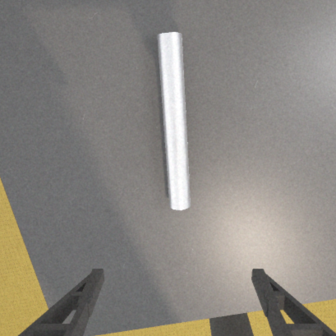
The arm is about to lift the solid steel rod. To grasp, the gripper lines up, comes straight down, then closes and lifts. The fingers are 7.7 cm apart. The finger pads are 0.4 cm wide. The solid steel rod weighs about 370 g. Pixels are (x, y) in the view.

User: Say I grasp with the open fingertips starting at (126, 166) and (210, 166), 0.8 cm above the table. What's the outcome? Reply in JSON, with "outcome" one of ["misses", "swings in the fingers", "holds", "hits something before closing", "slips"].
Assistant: {"outcome": "holds"}
